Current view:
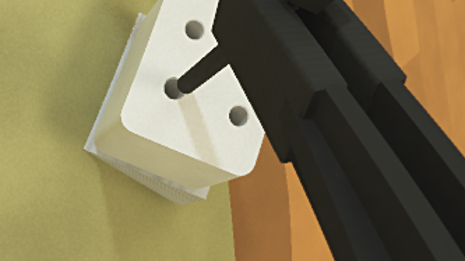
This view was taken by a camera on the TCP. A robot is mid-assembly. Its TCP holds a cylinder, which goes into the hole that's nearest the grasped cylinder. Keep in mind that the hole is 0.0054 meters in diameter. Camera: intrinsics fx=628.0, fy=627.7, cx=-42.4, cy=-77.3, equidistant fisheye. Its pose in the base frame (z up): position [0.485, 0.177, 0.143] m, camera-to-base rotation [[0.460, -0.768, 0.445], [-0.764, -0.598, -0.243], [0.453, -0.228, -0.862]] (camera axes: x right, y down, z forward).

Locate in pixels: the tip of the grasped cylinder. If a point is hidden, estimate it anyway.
[185, 85]
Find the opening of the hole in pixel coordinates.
[174, 88]
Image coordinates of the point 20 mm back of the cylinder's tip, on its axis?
[215, 60]
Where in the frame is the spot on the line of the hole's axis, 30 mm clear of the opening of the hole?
[220, 50]
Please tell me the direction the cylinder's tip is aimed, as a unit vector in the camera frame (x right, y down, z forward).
[0.00, 0.49, 0.87]
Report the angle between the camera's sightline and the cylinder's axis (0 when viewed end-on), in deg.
25°
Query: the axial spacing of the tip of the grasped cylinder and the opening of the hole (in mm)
2.3 mm
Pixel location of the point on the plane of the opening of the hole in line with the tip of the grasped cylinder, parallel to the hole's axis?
[182, 87]
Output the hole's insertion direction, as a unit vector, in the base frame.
[0.01, -0.50, -0.86]
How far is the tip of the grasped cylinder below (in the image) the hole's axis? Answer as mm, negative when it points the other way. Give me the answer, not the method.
-0.1
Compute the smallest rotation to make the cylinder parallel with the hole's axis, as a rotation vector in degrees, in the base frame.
[0, 0, 0]
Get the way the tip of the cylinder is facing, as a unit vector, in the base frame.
[0.01, -0.50, -0.86]
